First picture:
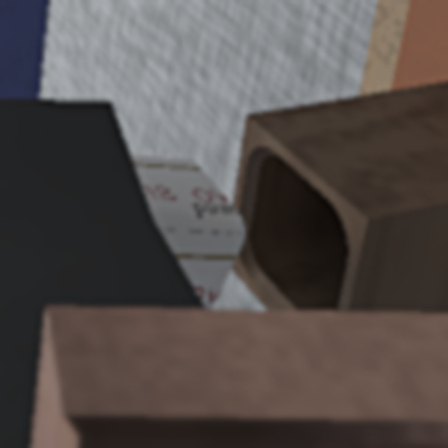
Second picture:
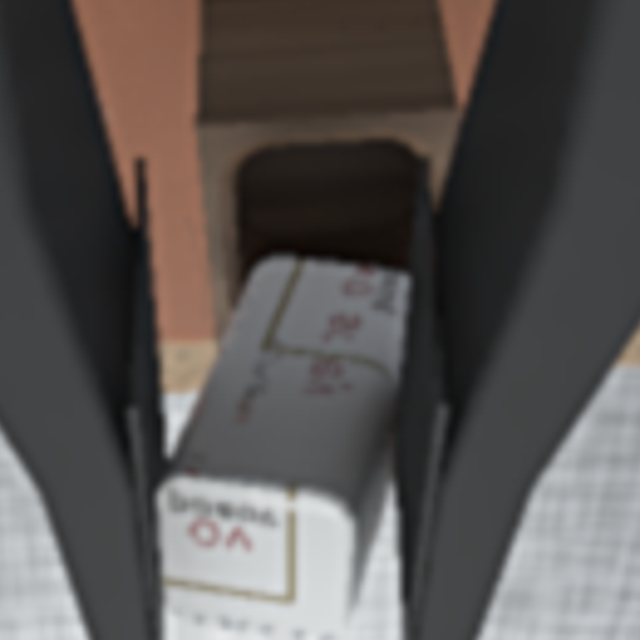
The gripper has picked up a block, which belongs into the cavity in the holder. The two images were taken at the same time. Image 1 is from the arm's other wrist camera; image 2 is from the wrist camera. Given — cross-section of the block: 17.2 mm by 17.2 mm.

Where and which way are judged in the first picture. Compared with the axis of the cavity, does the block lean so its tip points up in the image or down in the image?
down
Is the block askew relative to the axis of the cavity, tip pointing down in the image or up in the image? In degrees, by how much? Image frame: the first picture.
down, 10°
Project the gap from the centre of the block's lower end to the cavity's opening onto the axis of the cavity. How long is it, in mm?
11.3 mm
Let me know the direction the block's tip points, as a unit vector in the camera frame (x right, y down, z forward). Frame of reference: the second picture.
[0.24, -0.71, 0.66]
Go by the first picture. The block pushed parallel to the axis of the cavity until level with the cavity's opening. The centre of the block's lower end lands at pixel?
(267, 222)
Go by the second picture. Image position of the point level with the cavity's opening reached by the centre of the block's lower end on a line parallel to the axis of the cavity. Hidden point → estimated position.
(332, 279)
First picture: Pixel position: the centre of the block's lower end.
(194, 236)
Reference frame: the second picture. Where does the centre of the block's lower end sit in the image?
(336, 340)
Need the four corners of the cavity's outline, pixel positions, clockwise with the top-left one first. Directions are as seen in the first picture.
(255, 143), (346, 225), (321, 348), (237, 257)
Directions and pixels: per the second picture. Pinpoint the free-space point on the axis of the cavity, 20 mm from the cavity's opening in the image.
(339, 348)
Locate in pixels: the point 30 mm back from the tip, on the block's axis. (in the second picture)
(265, 529)
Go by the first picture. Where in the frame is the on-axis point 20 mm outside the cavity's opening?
(154, 270)
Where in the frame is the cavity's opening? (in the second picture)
(331, 238)
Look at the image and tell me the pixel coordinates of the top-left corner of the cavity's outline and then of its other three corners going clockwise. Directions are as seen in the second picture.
(228, 154), (428, 141), (427, 317), (242, 328)
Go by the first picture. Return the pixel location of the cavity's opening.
(287, 242)
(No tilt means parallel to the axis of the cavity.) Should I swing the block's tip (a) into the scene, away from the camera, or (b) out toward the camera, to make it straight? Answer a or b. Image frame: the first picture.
b
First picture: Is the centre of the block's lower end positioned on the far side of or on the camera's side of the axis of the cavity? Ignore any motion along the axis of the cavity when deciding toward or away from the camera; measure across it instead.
far side
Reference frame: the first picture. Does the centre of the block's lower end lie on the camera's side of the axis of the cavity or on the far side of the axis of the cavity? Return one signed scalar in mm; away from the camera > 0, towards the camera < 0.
3.4
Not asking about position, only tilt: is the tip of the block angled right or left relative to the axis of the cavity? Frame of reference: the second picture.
right
